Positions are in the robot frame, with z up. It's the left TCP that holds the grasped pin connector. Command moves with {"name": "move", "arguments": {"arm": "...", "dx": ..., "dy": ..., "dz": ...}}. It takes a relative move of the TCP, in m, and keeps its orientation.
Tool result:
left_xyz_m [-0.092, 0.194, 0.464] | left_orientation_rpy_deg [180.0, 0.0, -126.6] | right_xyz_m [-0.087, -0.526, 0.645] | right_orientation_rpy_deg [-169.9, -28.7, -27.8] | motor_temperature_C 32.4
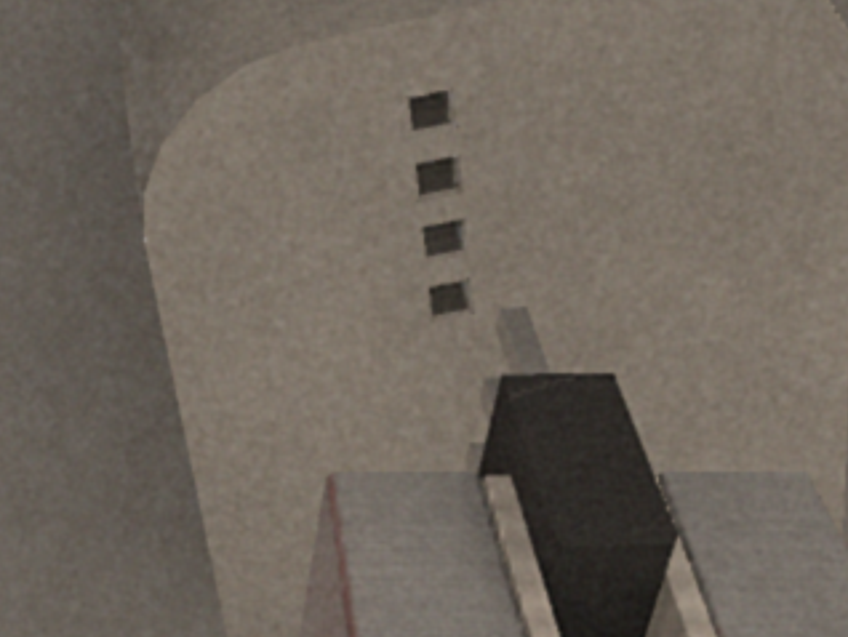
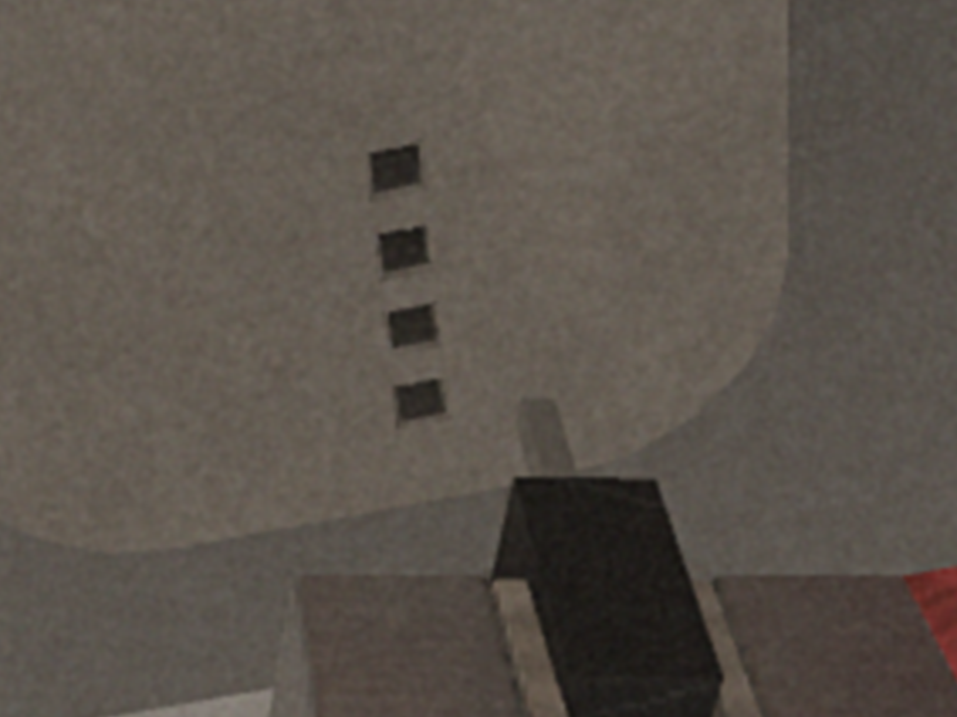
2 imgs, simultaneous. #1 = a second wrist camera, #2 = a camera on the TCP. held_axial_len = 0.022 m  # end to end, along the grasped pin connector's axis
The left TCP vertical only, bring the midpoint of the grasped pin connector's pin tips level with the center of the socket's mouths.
{"name": "move", "arguments": {"arm": "left", "dx": 0.000, "dy": 0.000, "dz": -0.022}}
